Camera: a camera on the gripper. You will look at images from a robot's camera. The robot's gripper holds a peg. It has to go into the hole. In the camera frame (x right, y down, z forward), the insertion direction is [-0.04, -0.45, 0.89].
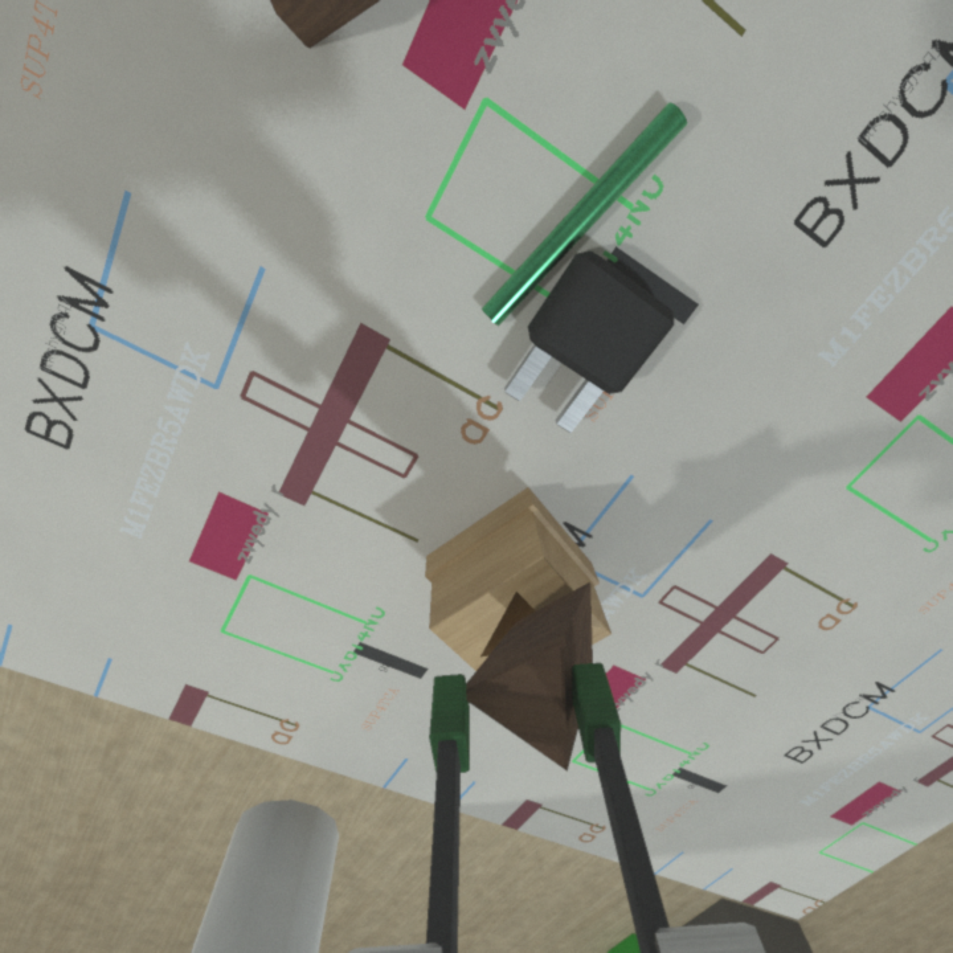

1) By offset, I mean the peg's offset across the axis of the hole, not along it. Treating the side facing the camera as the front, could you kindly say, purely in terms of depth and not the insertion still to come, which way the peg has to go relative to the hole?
Toward the back
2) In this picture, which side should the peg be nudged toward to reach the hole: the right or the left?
It should be nudged toward the left.
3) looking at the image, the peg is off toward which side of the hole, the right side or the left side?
the right side
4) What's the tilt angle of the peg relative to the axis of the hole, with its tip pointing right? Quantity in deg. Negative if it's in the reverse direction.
14
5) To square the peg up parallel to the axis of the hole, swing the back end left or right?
Right
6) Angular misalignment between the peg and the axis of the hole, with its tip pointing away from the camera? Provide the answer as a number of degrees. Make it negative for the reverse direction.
29
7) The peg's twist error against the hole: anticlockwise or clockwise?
The twist error is clockwise.
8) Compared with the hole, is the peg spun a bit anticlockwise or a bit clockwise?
clockwise
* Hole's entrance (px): (521, 632)
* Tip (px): (566, 623)
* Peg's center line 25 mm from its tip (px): (554, 648)
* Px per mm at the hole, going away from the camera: 2.2
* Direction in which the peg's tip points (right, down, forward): [0.30, -0.02, 0.95]
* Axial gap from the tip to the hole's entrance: 6.5 mm
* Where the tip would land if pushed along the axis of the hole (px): (562, 610)
